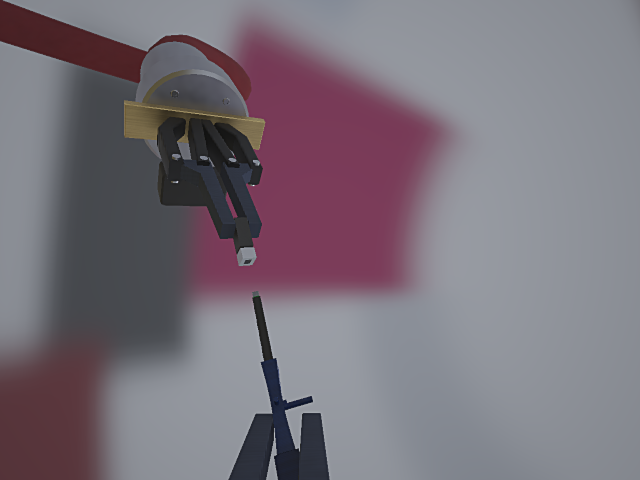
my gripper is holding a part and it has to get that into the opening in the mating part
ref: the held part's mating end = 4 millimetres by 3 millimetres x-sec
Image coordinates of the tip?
(255, 294)

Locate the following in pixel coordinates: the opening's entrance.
(247, 261)

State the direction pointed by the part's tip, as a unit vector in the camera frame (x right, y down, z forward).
[-0.27, -0.63, 0.73]

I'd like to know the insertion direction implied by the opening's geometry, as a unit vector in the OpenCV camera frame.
[-0.28, -0.86, 0.43]

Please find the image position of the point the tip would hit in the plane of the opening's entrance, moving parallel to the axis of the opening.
(249, 264)

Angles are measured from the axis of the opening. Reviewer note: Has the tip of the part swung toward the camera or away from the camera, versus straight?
The tip has swung 21° away from the camera.

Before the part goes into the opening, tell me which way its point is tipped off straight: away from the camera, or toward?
Away

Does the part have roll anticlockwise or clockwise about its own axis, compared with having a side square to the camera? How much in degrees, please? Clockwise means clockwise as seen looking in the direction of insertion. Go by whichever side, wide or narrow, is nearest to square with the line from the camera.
Unclear from this view: somewhere between 7° clockwise and 47° anticlockwise. I'd look again from closer, or from another side.

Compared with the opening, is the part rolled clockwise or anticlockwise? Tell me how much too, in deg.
Hard to tell from this view: probably between 10° anticlockwise and 64° anticlockwise. I'd look again from closer, or from another side.

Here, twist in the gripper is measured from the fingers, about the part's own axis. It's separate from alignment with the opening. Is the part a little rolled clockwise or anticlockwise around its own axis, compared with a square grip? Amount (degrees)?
Unclear from this view: somewhere between 5° clockwise and 48° anticlockwise. I'd look again from closer, or from another side.

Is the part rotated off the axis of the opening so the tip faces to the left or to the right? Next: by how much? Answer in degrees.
1° right
